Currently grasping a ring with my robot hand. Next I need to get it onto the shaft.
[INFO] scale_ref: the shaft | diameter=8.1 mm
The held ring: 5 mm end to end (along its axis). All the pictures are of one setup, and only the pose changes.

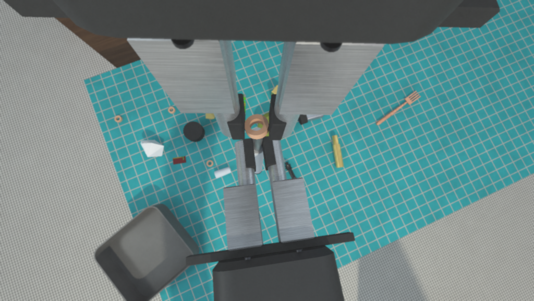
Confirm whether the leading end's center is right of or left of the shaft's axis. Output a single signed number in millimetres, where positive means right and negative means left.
-0.3
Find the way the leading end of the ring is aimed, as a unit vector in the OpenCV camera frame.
[0.09, 0.41, 0.91]

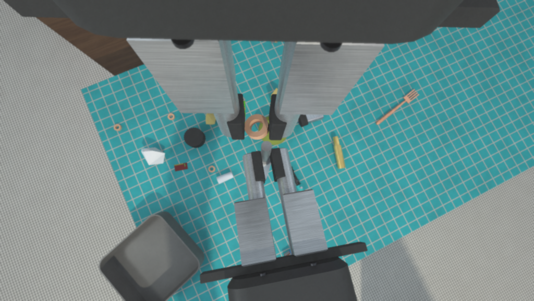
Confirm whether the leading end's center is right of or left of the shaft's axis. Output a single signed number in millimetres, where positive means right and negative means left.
-6.9
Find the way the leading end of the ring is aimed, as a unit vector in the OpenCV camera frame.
[0.20, 0.27, 0.94]

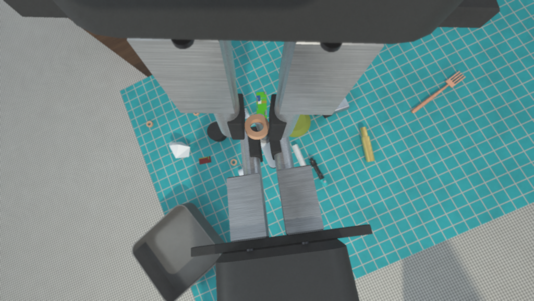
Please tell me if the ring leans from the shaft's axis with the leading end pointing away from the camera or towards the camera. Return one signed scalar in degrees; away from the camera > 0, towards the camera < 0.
3
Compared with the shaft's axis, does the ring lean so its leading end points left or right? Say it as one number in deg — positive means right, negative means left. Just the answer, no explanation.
-8
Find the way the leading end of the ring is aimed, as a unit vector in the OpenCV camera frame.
[-0.03, 0.28, 0.96]

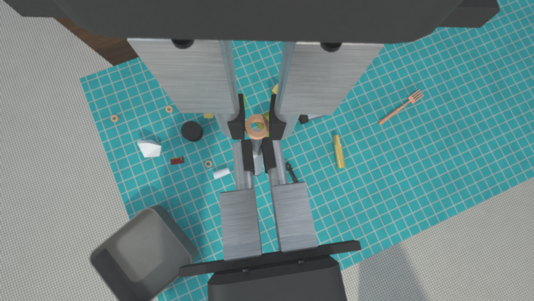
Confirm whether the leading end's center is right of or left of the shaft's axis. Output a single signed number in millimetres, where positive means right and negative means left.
-0.1
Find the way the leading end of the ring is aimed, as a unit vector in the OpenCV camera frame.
[-0.14, 0.26, 0.96]

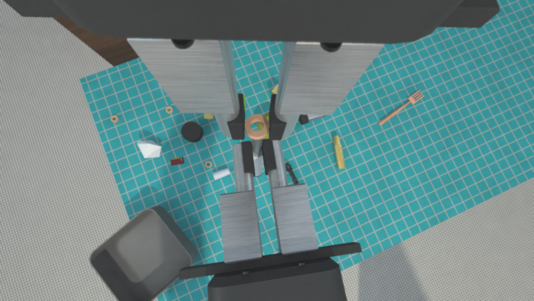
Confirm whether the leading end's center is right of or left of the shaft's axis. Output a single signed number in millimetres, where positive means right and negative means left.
0.0
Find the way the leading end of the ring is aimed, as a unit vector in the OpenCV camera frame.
[-0.03, 0.28, 0.96]

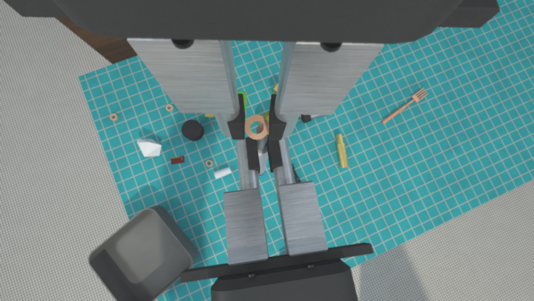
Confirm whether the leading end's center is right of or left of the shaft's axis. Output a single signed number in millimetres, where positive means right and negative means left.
-3.6
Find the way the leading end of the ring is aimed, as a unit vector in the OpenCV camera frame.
[-0.02, -0.01, 1.00]

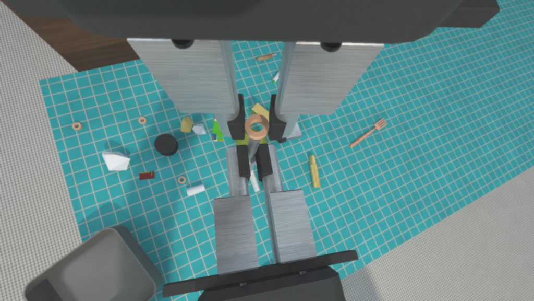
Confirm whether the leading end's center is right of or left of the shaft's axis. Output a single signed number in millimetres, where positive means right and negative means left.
-0.9
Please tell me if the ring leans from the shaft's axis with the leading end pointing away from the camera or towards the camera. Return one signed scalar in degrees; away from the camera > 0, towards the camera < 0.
8
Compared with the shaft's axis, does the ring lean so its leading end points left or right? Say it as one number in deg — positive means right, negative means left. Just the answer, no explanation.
6
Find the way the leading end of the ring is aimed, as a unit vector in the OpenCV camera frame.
[-0.03, 0.28, 0.96]

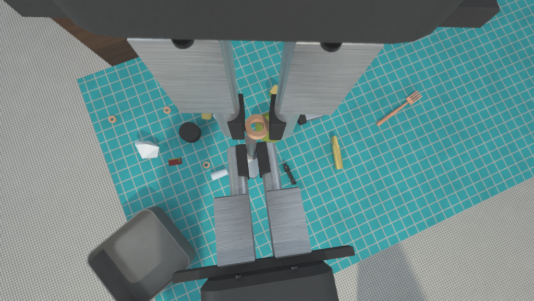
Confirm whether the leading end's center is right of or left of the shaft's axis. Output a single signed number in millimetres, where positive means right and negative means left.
4.1
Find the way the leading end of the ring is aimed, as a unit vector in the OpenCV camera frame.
[-0.13, 0.30, 0.95]
